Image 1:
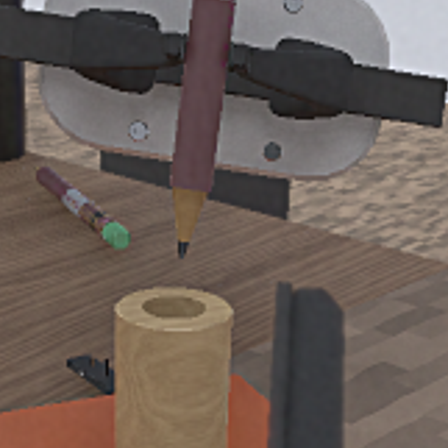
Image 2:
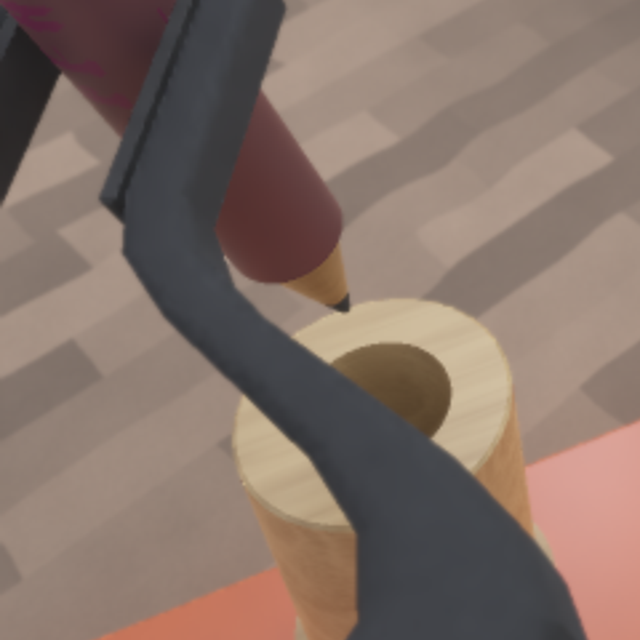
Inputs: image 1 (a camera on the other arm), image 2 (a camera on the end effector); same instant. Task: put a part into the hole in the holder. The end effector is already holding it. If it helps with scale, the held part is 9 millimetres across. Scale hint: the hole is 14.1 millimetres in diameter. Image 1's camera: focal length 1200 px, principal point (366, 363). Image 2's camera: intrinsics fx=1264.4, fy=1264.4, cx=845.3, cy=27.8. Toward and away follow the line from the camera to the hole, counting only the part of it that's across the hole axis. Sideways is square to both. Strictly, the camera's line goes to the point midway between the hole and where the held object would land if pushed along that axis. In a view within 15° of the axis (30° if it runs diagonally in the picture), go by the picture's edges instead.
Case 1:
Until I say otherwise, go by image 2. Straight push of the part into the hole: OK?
No. Swing the part's rear end 10° right and 10° away from the camera, pivoting on its lower end. Shift the part 2.3 mm towards the camera. Then slide it straight in.
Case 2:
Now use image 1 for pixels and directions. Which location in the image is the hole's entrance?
(174, 307)
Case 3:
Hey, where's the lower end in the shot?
(181, 258)
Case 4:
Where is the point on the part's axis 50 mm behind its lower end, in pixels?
(211, 21)
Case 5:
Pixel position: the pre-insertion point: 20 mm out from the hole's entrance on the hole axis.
(176, 220)
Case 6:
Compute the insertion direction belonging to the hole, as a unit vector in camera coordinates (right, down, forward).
[-0.08, 0.91, 0.40]
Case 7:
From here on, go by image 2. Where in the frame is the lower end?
(345, 309)
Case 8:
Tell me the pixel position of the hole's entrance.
(375, 403)
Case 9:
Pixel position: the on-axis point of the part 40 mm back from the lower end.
(150, 56)
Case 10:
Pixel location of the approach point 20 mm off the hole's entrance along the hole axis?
(339, 270)
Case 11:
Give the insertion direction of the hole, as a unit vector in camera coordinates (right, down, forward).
[-0.09, 0.76, 0.64]
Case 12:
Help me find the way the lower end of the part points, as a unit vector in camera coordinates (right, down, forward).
[0.00, 0.59, 0.81]
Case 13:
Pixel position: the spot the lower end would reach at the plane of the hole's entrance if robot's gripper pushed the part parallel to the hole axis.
(366, 385)
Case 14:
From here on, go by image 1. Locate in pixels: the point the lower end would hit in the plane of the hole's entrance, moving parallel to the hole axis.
(179, 310)
